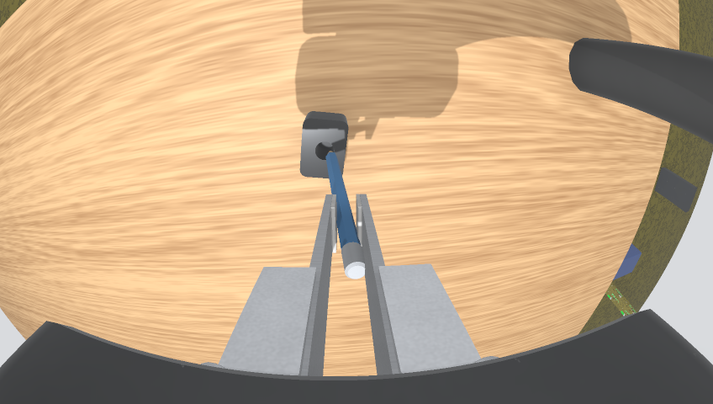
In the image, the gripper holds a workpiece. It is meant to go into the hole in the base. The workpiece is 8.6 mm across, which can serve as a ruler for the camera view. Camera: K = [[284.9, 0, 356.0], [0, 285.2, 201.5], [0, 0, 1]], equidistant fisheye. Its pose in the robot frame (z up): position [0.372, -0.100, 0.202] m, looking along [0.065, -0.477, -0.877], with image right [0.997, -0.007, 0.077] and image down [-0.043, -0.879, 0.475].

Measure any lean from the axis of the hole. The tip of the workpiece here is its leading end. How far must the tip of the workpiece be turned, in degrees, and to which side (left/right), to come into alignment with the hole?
4 degrees, right

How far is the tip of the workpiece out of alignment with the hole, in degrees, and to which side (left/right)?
4 degrees, left

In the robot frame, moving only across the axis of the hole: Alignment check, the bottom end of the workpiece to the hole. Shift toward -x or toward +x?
-x

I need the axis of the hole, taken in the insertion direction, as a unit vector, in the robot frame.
[0.00, 0.00, -1.00]

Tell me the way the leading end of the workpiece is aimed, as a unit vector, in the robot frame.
[-0.07, 0.01, -1.00]

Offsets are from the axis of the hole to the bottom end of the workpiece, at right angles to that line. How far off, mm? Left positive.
-4 mm

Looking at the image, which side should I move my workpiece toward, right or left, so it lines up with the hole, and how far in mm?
Left, 4 mm

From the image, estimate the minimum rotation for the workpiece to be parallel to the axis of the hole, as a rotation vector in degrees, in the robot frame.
[0, -4, 0]

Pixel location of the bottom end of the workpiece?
[330, 150]

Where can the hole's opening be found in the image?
[324, 150]

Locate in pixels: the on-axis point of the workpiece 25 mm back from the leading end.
[332, 161]

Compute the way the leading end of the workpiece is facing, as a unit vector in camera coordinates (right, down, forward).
[-0.15, -0.48, 0.87]

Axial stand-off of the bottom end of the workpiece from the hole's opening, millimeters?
Unclear from this far: about 0 to 22 mm. A closer look would settle it.

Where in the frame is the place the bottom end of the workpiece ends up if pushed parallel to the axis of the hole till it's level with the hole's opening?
[330, 149]
